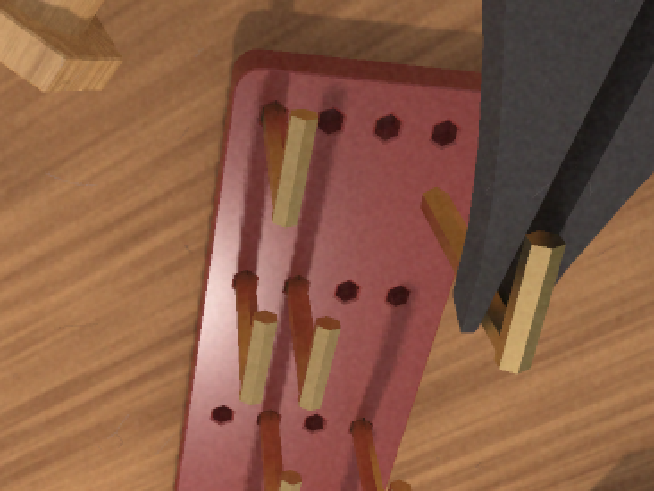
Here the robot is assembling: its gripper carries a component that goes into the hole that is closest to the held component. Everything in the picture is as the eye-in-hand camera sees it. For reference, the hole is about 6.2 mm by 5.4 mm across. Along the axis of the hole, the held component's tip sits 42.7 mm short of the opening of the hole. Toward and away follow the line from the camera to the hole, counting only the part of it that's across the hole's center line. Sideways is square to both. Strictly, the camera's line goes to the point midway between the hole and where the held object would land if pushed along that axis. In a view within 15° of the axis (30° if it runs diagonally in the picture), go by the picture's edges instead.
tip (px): (433,199)
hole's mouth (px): (388,128)
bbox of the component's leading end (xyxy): [420, 186, 447, 212]
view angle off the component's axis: 30°
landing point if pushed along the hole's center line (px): (399,113)
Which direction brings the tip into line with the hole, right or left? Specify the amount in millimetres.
left, 3 mm
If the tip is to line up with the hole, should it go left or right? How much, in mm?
left, 3 mm
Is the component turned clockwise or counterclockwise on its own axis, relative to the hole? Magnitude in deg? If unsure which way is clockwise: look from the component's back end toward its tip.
counterclockwise, 5°
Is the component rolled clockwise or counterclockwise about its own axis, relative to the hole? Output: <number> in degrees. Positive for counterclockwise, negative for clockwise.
5
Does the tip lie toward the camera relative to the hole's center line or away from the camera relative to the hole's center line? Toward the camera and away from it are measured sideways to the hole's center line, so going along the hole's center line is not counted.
toward
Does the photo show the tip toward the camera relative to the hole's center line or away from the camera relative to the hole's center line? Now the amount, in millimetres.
toward, 2 mm
